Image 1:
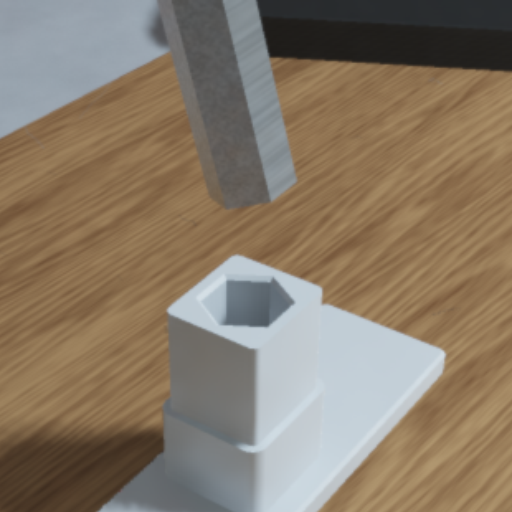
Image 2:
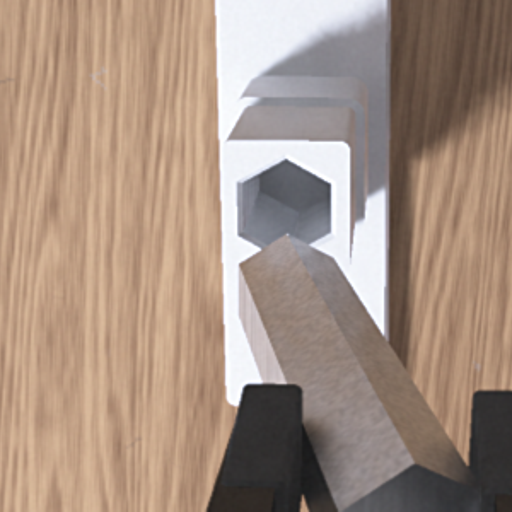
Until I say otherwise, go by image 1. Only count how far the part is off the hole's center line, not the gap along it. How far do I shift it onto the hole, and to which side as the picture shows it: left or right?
1 mm to the left
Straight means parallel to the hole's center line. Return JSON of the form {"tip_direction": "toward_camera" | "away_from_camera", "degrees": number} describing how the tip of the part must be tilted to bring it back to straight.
{"tip_direction": "away_from_camera", "degrees": 8}
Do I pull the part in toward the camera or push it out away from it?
Pull it in toward the camera, 6 mm.
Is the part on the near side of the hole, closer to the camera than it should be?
No
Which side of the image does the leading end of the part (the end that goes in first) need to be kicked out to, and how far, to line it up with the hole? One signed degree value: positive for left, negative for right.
14°
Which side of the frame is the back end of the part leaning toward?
Left
